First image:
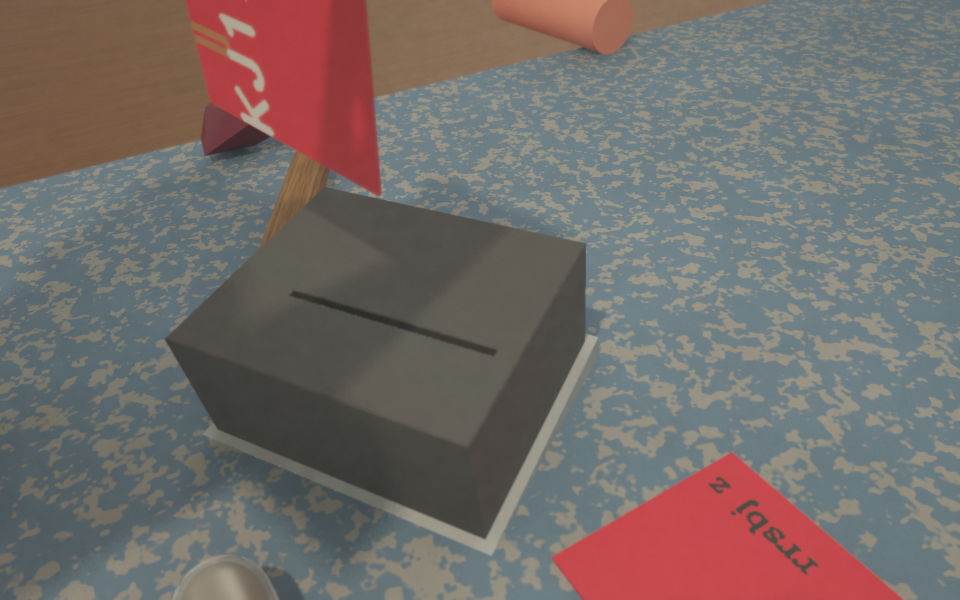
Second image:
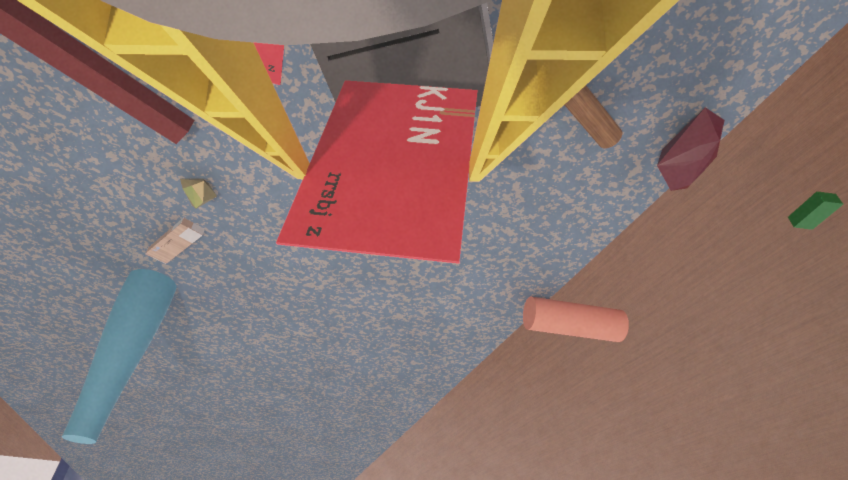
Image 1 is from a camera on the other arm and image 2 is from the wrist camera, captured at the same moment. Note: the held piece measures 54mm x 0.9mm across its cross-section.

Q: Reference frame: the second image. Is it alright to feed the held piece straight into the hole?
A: Not yet. Swing the held piece's rear end 2.5 degrees right and 6.7 degrees towards the camera, pivoting on its tip. Roll it 15.3 degrees counterclockwise, as seen from its rear end. Shift the held piece 15.9 mm left and 5.2 mm away from the camera. Then push it straight in.
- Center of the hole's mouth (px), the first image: (386, 320)
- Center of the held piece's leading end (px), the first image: (288, 145)
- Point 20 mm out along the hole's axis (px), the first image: (368, 252)
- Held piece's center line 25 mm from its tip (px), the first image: (266, 18)
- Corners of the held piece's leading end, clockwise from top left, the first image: (214, 105), (218, 104), (376, 192), (373, 194)
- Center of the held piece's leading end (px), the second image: (410, 85)
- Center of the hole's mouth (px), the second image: (381, 45)
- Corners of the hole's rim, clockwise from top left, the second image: (327, 56), (437, 29), (438, 33), (329, 60)
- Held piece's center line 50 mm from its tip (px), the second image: (388, 169)
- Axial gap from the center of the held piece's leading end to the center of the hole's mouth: 40.8 mm
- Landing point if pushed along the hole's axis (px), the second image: (417, 44)
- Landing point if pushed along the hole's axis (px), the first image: (336, 293)

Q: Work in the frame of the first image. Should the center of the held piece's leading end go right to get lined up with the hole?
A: Yes

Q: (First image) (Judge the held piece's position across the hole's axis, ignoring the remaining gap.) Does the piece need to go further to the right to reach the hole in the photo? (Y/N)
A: Y
